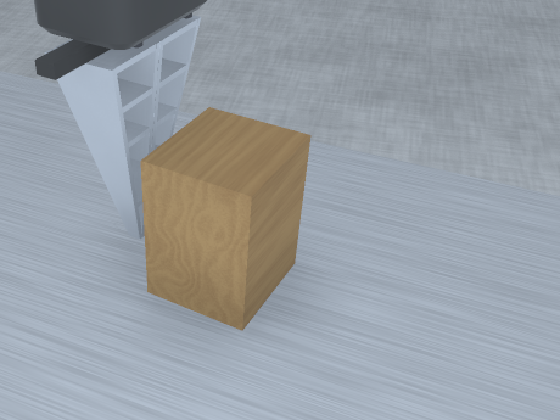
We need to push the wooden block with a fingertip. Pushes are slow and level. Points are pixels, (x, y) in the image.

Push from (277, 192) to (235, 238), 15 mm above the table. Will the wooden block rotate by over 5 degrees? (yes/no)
no
